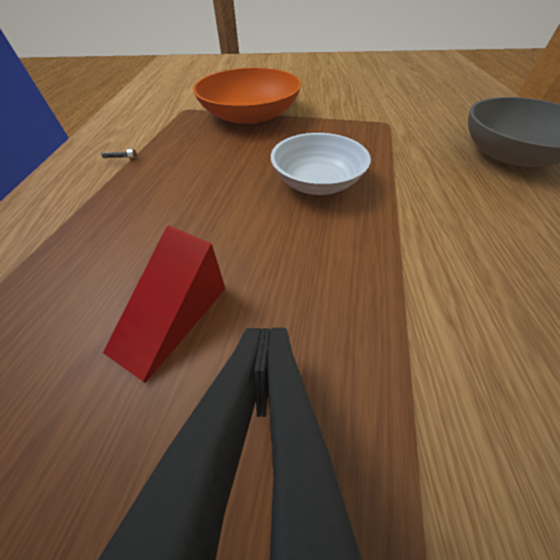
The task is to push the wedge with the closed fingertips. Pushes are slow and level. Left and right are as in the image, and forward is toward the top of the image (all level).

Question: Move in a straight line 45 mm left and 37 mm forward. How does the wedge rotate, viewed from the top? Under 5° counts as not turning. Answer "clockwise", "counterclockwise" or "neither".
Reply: counterclockwise

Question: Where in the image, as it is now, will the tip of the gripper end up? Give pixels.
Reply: (195, 289)

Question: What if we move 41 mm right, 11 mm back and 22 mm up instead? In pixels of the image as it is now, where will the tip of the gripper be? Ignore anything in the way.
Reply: (357, 350)

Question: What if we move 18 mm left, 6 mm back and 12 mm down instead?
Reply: (233, 366)

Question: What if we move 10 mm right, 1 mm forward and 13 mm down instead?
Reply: (285, 354)

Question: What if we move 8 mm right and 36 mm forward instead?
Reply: (280, 291)

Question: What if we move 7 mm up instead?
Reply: (265, 341)

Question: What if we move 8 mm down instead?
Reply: (267, 353)
